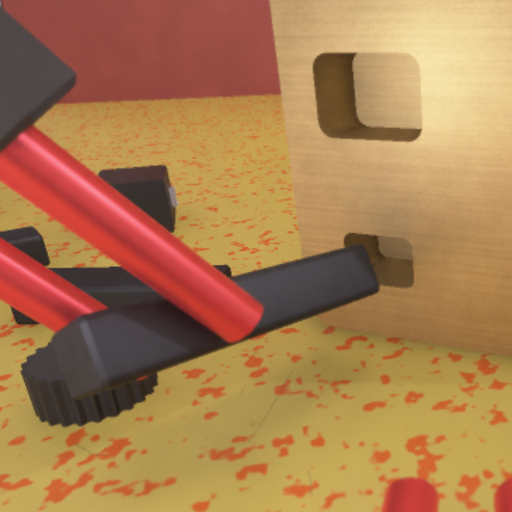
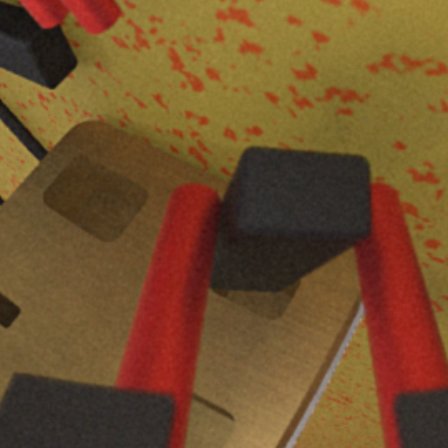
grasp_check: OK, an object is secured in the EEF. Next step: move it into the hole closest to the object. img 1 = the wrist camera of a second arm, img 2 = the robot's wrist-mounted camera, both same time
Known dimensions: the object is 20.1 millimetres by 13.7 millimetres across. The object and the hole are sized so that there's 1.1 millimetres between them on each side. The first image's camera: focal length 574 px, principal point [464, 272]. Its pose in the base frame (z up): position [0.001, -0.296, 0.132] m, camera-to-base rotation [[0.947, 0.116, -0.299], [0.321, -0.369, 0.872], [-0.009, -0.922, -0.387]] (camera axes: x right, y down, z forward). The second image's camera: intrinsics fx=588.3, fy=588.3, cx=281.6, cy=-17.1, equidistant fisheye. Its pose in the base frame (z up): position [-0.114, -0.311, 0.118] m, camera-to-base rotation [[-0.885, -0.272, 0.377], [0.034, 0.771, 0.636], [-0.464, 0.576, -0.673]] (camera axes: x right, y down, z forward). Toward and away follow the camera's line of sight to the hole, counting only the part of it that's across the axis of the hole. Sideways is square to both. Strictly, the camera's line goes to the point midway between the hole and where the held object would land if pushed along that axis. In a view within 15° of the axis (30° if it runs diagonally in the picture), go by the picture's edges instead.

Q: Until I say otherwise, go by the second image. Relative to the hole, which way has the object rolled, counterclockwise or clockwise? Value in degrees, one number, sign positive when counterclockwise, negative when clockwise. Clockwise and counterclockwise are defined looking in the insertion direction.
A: 28

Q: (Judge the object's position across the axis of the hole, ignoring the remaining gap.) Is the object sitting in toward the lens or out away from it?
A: in

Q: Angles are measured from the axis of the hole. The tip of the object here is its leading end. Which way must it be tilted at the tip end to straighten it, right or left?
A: right

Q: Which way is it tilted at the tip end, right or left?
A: left

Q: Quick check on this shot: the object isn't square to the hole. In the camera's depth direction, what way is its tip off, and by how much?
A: Away from the camera, 16°

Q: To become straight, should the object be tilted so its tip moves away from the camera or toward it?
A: It should be tilted so its tip moves toward the camera.

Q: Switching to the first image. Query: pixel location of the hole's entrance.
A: [378, 260]

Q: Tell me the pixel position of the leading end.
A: [351, 275]

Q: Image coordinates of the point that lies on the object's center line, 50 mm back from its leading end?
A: [166, 333]

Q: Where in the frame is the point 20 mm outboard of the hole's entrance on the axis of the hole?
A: [344, 287]

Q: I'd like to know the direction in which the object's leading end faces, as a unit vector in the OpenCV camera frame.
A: [0.60, -0.23, 0.77]

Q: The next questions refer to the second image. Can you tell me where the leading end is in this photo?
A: [243, 264]

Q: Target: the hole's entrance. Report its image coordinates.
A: [255, 283]

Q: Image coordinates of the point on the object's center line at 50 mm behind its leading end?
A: [285, 218]

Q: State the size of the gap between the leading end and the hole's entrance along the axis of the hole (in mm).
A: 17.1 mm

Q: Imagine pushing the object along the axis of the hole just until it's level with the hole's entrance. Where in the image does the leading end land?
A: [249, 288]

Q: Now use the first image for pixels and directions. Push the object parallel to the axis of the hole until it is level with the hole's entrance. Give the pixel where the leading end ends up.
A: [380, 254]
